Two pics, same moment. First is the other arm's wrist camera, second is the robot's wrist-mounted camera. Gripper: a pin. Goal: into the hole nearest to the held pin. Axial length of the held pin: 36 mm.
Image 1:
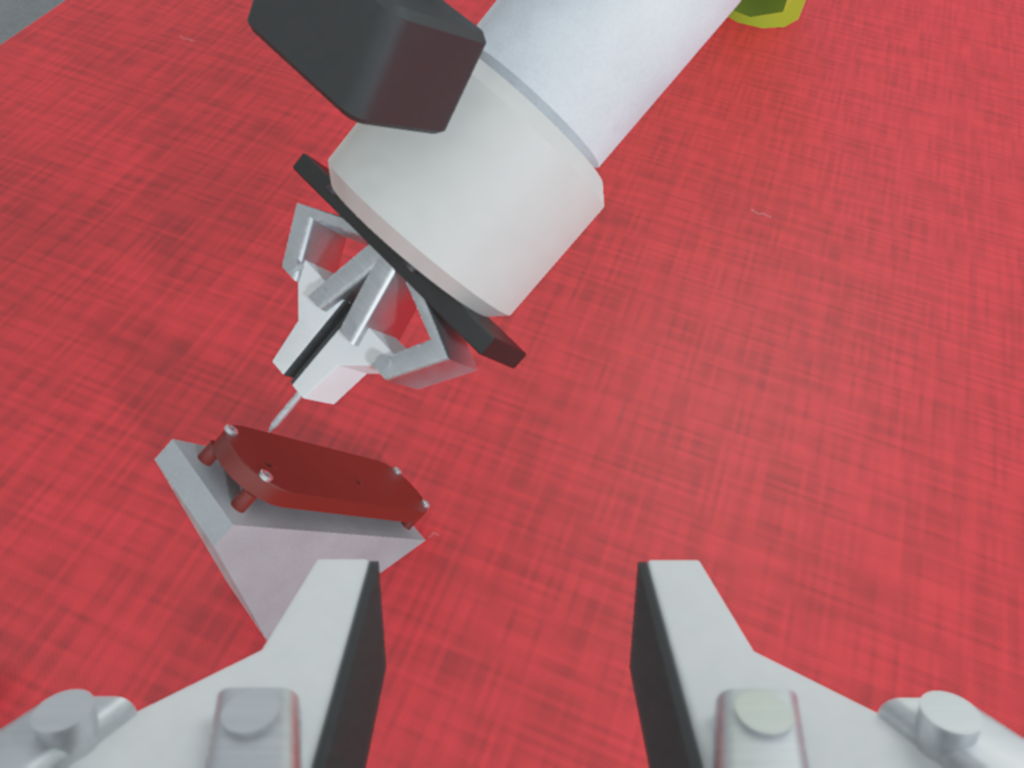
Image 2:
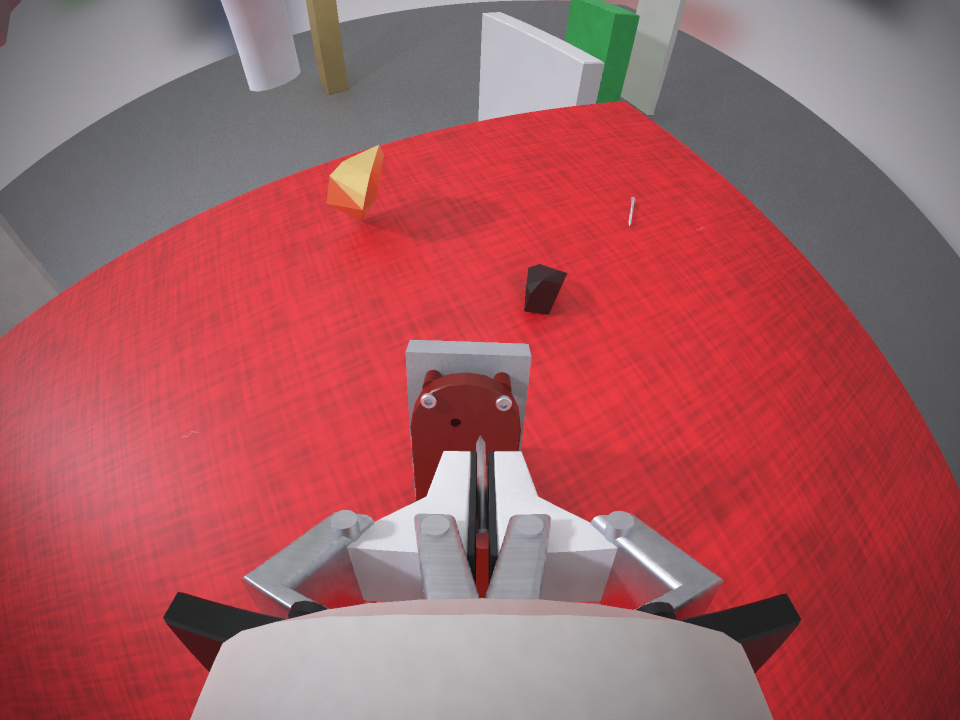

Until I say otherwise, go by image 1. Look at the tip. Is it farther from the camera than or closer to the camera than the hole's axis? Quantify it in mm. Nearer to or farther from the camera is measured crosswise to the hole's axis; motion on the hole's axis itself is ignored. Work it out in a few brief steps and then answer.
Image 1: tip at (268, 432), hole at (267, 463)
Image 2: tip at (480, 435), hole at (455, 422)
Let g be the gap along the axis, d the offset away from image 1's camera, and s the offset to the right in image 1
s ≈ -6.1 mm
In image 1 it looks 7.3 mm out along the axis: 0.94 g + 0.35 d = 7.3
In image 2 it looks 6.7 mm across the axis (right is positive): 0.61 d - 0.79 s = 6.7
Solving: g = 6.6 mm, d = 3.1 mm
Final answer: 3.1 mm farther
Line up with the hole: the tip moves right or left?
right
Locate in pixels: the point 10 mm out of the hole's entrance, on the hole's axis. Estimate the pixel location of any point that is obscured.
(288, 439)
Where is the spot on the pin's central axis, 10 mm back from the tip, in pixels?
(288, 407)
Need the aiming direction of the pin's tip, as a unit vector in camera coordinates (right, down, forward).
[-0.65, 0.75, 0.10]
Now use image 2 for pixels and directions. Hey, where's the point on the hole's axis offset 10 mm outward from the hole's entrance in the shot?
(453, 445)
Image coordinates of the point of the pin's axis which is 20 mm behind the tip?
(481, 487)
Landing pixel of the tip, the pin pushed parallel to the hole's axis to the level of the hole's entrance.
(480, 421)
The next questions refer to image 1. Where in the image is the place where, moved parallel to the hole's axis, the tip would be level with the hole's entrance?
(254, 448)
